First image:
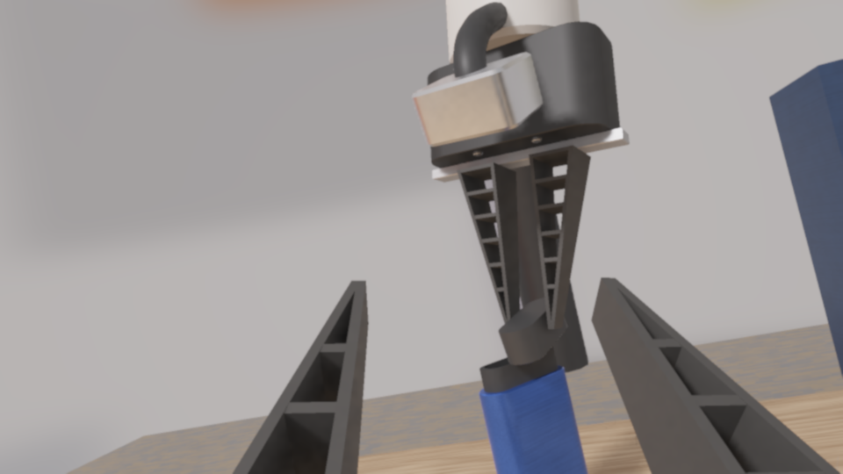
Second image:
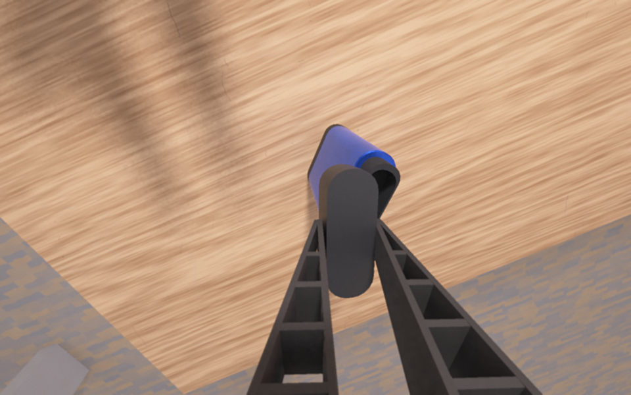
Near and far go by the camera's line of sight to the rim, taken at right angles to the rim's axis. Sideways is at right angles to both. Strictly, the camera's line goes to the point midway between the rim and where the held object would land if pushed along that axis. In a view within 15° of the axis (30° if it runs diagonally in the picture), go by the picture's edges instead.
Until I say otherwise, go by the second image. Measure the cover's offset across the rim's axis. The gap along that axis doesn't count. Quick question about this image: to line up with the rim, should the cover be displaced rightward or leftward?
It should be displaced rightward.

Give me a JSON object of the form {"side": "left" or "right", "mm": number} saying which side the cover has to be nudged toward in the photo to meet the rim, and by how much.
{"side": "right", "mm": 12.8}

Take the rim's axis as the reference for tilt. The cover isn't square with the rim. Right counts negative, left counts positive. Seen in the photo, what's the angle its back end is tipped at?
-7°

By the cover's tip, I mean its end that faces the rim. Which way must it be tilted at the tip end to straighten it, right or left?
right

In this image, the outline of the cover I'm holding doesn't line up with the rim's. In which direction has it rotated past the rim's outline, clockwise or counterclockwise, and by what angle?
Counterclockwise, 22°.

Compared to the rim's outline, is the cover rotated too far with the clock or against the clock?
against

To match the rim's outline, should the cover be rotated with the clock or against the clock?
with

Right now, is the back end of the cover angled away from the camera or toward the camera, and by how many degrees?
Toward the camera, 7 degrees
